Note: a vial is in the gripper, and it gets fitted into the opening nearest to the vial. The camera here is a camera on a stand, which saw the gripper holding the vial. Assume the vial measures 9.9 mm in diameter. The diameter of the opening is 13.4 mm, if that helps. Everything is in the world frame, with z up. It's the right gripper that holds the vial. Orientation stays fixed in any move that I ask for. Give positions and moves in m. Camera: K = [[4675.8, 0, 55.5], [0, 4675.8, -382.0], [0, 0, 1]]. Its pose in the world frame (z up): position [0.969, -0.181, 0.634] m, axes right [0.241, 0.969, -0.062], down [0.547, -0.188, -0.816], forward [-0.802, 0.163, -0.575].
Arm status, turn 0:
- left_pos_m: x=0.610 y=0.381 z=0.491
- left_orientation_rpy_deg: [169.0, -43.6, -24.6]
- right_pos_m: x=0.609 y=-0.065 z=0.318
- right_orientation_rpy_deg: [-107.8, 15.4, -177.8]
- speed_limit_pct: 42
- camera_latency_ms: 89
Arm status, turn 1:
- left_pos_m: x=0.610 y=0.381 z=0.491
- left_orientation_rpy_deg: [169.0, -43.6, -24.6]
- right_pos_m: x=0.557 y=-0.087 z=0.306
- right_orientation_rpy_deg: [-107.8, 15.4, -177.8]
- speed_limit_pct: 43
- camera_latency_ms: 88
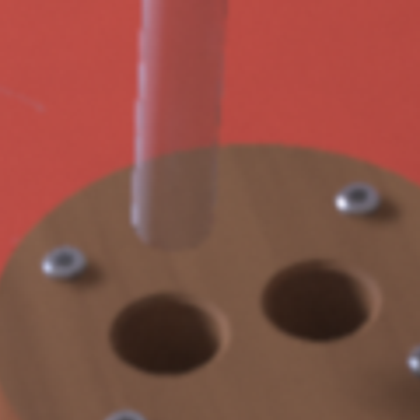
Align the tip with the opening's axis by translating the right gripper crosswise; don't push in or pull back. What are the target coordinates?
x=0.559 y=-0.089 z=0.306

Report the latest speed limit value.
43%

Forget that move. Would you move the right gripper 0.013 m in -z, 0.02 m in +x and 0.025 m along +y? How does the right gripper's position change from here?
x=0.020 y=0.025 z=-0.013
